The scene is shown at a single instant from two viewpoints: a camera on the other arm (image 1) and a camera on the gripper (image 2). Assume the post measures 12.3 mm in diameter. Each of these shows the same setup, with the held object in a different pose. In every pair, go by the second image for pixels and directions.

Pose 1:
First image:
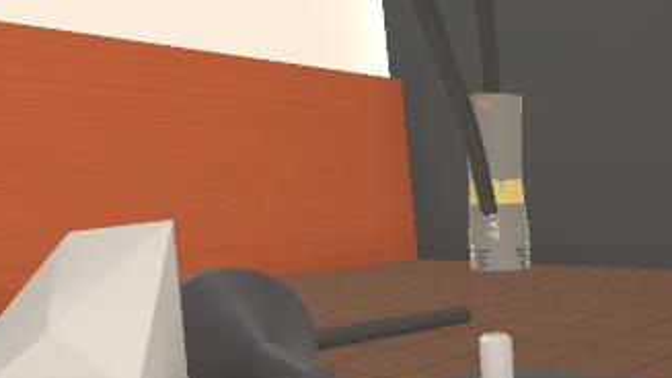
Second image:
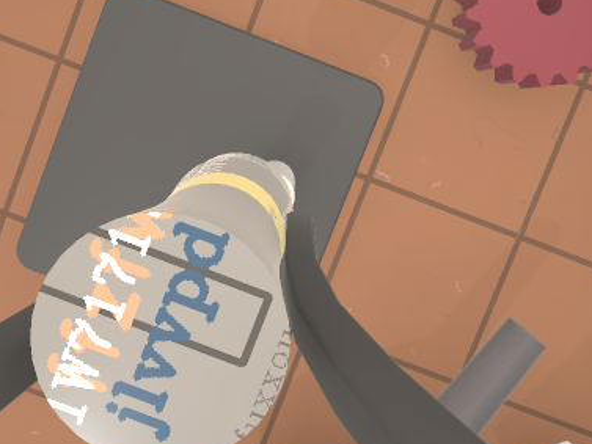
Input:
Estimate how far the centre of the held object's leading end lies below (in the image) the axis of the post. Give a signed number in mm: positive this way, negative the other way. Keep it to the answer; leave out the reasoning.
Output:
-2.2

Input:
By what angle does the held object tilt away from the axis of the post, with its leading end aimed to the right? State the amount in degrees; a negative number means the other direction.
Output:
0

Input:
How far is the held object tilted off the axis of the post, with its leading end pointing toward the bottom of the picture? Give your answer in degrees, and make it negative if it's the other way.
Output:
0

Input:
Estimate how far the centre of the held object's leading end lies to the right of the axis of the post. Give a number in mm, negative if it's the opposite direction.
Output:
-5.2

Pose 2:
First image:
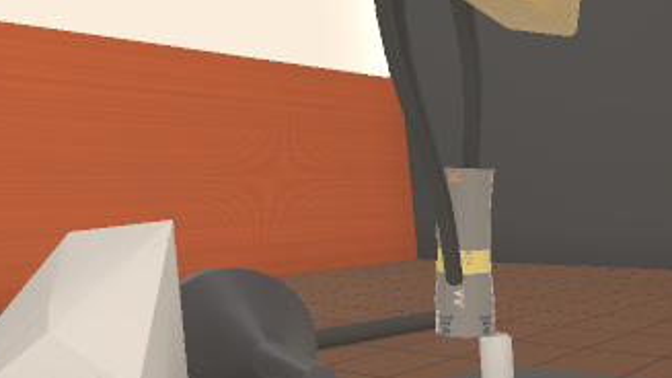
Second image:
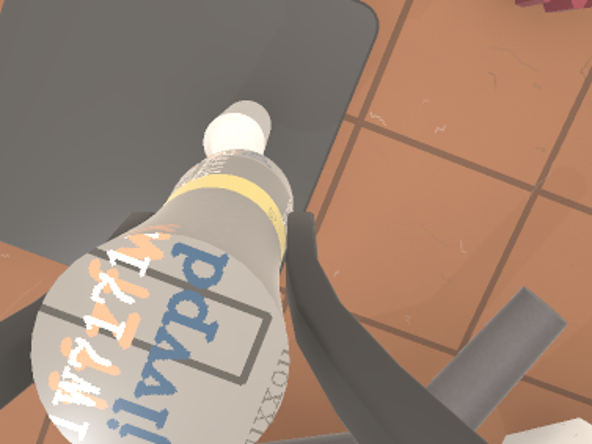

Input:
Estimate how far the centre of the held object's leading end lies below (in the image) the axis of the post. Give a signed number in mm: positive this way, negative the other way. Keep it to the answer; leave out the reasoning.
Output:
11.7

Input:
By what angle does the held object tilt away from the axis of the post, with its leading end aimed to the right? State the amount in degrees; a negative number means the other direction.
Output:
0

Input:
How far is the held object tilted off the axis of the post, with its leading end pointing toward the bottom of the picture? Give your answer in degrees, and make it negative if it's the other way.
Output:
3

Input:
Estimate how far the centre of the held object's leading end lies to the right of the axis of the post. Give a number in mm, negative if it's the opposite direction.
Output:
0.8

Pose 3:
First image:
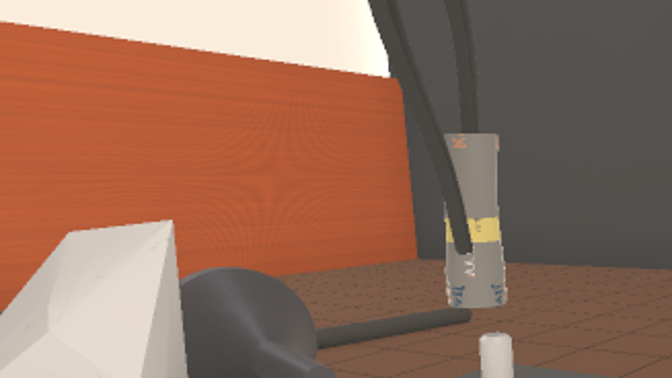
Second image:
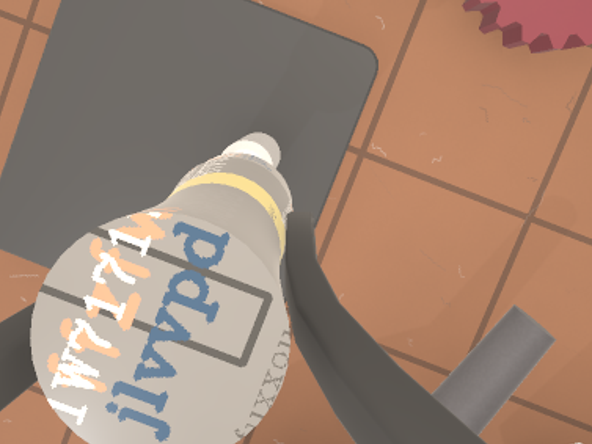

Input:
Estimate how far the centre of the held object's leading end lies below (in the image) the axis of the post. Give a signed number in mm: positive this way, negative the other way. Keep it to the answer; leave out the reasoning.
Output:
6.1

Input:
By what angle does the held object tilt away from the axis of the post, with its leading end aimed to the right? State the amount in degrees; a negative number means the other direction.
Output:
-2

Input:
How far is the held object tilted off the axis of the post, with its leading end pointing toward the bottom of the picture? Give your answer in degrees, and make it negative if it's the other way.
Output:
1

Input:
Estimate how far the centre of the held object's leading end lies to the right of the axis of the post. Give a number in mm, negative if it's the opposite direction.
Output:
0.0

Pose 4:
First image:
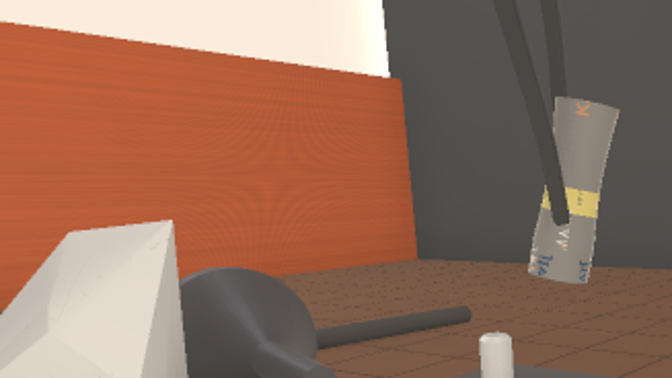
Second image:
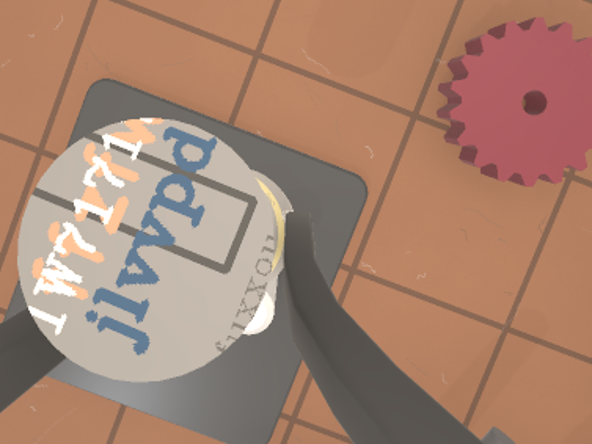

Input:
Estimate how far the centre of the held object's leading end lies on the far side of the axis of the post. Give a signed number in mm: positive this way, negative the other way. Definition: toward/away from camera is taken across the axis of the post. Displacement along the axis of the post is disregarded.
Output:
-24.7

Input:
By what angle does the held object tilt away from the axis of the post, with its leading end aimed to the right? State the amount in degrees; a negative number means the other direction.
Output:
5

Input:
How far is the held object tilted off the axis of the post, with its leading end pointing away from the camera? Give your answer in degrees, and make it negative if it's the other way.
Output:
11

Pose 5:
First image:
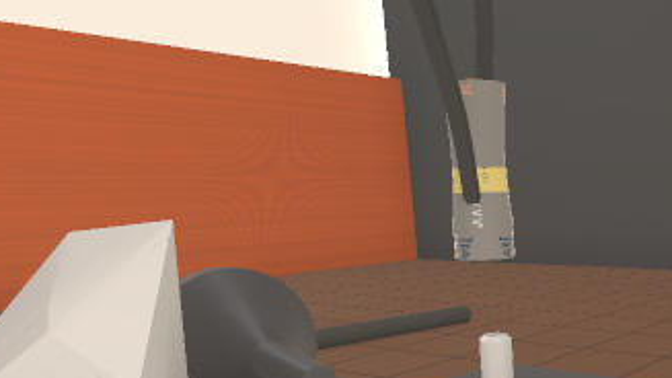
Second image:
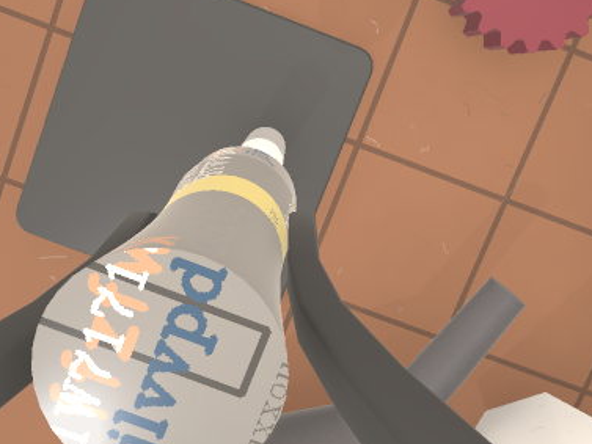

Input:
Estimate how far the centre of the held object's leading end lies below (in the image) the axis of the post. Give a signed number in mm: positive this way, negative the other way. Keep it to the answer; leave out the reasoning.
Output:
2.4

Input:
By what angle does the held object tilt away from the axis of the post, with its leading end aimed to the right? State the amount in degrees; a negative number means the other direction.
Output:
1

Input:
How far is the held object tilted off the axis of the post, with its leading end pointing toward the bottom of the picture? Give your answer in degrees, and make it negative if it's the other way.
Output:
0

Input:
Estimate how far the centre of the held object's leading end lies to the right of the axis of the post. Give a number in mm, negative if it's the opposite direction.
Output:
-1.4

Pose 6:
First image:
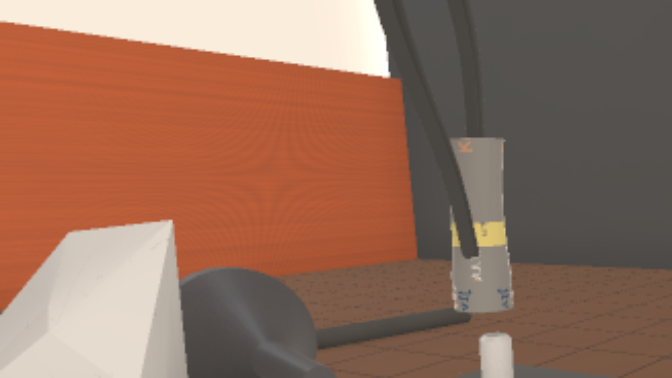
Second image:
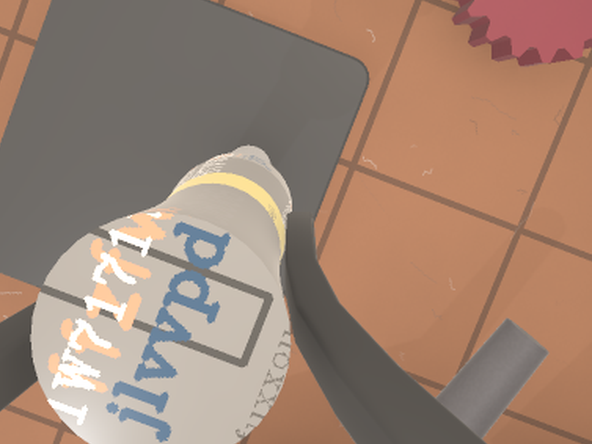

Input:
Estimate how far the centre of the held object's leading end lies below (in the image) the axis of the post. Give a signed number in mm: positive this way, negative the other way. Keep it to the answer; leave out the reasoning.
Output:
3.4

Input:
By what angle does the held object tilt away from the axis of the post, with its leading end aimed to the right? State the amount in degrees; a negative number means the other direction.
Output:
0

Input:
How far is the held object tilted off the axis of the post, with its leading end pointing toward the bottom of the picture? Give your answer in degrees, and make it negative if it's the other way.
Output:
0

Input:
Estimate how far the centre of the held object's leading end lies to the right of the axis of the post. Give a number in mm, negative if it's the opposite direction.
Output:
1.1
